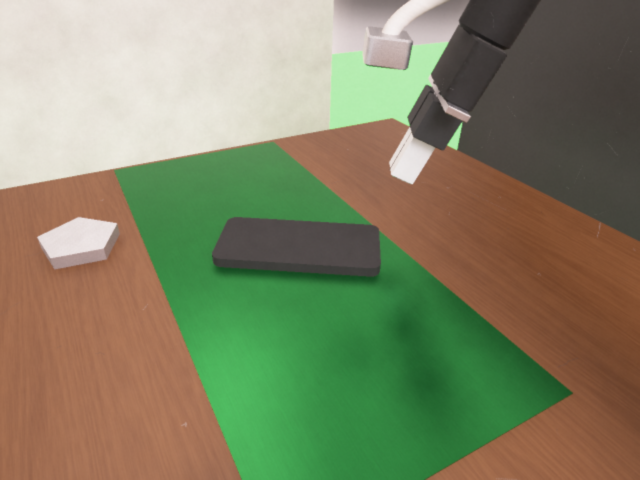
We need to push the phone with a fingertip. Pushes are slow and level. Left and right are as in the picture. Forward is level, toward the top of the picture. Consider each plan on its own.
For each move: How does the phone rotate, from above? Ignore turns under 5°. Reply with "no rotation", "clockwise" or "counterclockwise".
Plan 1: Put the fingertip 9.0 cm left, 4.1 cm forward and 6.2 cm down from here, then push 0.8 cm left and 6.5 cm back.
no rotation
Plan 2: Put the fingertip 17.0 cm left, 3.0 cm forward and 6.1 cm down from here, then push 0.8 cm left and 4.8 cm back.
counterclockwise
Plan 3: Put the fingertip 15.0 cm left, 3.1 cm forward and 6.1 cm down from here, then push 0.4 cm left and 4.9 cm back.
counterclockwise
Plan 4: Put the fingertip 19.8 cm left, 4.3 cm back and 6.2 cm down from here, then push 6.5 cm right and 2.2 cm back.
counterclockwise
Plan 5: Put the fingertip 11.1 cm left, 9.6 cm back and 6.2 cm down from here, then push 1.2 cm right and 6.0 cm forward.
no rotation
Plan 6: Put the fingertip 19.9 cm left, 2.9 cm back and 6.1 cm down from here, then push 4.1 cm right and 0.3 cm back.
no rotation
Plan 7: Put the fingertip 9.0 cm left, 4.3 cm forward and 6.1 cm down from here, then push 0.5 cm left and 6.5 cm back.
no rotation
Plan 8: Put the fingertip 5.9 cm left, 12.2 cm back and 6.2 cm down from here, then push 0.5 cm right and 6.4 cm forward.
counterclockwise
